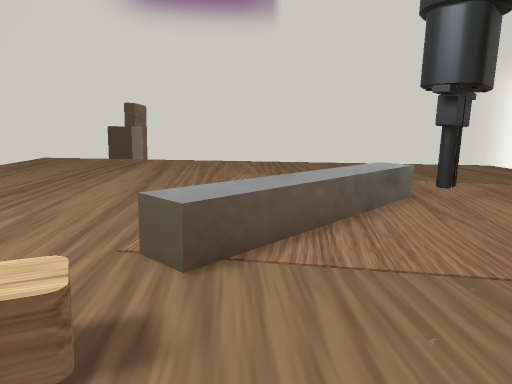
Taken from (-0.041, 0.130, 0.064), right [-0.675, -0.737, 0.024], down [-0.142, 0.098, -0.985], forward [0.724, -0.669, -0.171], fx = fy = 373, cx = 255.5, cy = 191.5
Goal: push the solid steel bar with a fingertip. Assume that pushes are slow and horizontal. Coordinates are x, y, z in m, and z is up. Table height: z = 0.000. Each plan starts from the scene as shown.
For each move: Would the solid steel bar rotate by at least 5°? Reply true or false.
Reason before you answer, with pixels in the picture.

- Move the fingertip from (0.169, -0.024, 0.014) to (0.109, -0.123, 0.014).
Center of mass: (320, 195)
Path: (214, 198) to (364, 196)
Looking along the push, its line passes 0.003 m left of the center of mass.
That leaves almost no lever to turn it.
Answer: false

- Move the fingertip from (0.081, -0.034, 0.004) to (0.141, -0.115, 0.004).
Center of mass: (320, 195)
Path: (320, 237) to (323, 202)
Looking along the push, its line passes 0.002 m right of the center of mass.
That leaves almost no lever to turn it.
Answer: false
